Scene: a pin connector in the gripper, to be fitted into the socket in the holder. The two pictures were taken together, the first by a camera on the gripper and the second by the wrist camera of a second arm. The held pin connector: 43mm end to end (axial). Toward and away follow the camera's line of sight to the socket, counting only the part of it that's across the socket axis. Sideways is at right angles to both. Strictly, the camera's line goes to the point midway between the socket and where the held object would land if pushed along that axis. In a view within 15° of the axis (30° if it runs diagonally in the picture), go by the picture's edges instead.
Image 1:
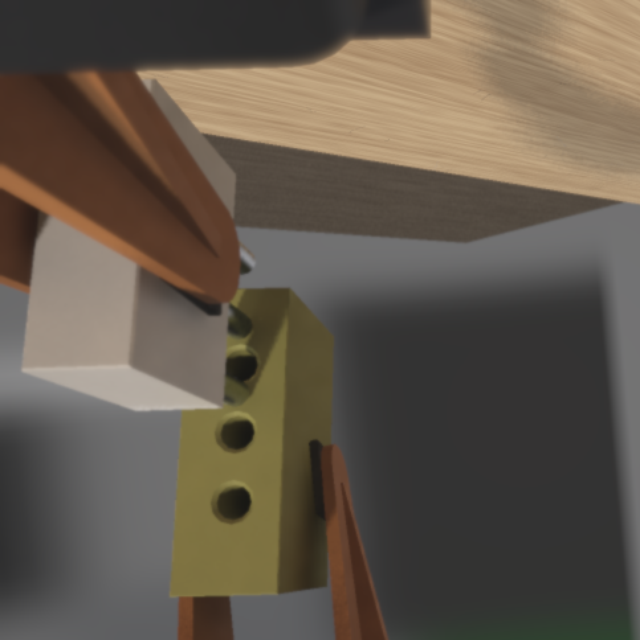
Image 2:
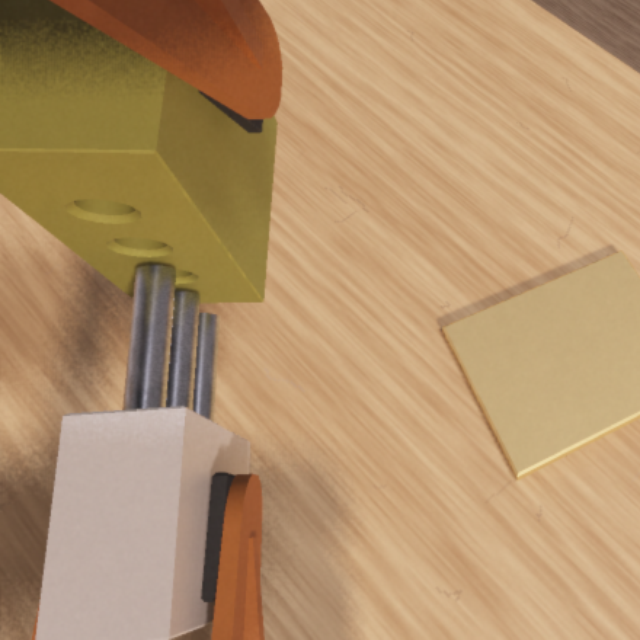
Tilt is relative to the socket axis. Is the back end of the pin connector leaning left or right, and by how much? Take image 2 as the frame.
Right, 2°
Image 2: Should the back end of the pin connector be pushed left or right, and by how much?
Left, 2°
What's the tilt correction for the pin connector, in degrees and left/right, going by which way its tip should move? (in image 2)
2° right
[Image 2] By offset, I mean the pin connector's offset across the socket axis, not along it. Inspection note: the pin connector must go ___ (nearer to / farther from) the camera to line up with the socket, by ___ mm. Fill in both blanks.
Nearer to, 18 mm
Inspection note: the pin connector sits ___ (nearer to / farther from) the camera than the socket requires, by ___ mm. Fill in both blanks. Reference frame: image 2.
Farther from, 18 mm
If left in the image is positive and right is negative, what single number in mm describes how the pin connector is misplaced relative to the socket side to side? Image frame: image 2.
-6 mm
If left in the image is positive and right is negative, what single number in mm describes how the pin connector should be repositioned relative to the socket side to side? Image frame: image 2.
+6 mm
